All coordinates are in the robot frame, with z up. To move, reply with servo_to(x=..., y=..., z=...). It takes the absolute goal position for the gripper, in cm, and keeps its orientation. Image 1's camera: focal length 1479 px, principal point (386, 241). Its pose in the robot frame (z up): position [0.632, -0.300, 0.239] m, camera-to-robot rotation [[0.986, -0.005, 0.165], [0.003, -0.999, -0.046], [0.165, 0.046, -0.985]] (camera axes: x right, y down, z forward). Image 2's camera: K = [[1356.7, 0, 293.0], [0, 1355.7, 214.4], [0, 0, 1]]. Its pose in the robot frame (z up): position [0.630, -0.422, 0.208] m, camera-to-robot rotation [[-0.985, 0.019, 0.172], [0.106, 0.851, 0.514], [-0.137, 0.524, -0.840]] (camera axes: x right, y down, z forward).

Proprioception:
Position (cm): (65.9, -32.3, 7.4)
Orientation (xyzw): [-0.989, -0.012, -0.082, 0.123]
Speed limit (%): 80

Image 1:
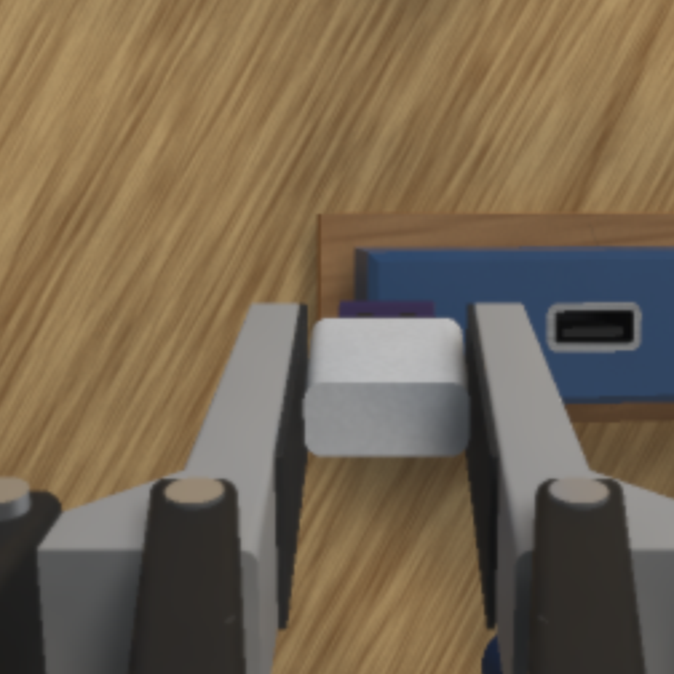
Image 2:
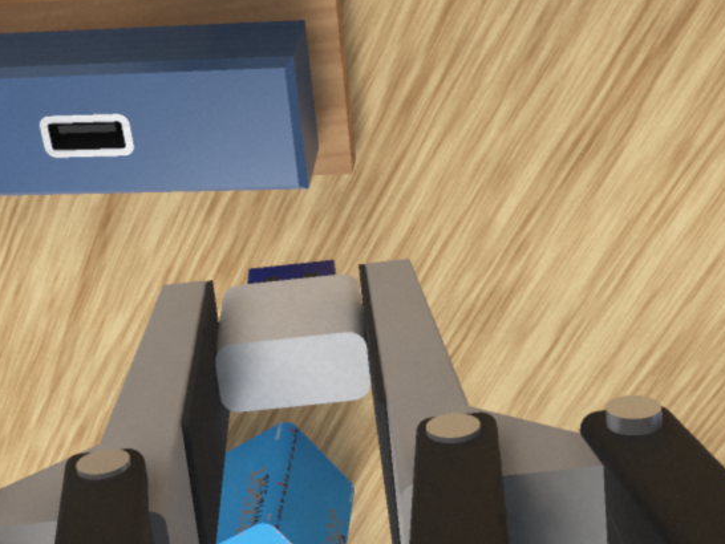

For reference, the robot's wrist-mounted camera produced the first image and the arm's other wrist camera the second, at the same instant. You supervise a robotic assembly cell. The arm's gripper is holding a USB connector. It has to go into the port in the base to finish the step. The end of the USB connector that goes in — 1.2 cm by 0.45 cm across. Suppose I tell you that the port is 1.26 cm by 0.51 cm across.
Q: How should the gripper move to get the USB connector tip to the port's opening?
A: servo_to(x=69.7, y=-32.8, z=4.0)

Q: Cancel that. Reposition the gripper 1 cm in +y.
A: servo_to(x=65.9, y=-31.3, z=7.4)
